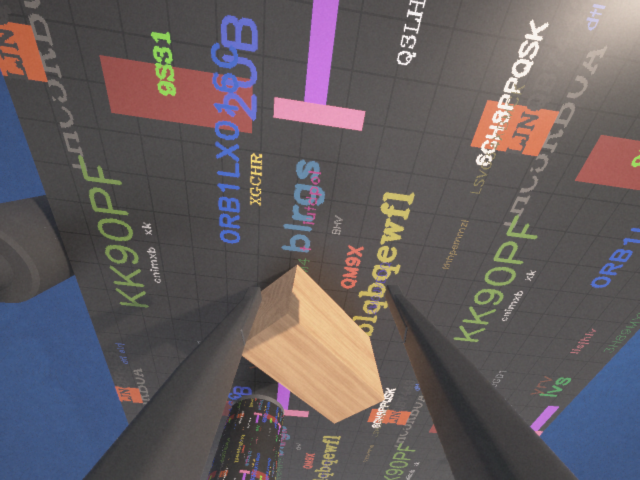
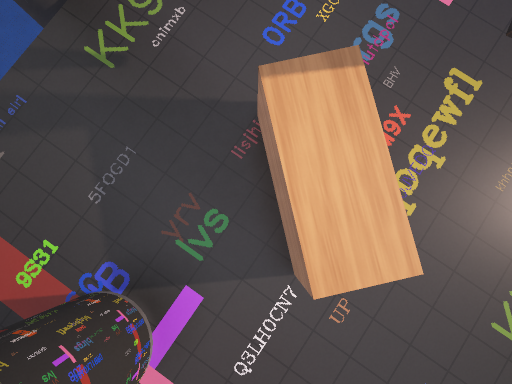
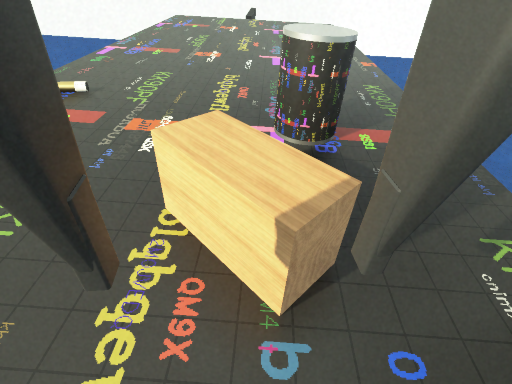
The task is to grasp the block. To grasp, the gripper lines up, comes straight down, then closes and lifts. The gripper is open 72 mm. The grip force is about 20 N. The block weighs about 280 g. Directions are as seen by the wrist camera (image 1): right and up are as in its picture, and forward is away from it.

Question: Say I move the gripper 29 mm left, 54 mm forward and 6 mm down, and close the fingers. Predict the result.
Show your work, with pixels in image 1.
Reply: Open fingertips: (244, 285) and (331, 284)
Their height above the table: 36 mm
Way in: clear.
The fingers overlap it by 32 mm from their tips.
They meet a corner or a slope.
That's too steep for friction to hold.
Answer: It slips out as the fingers close.
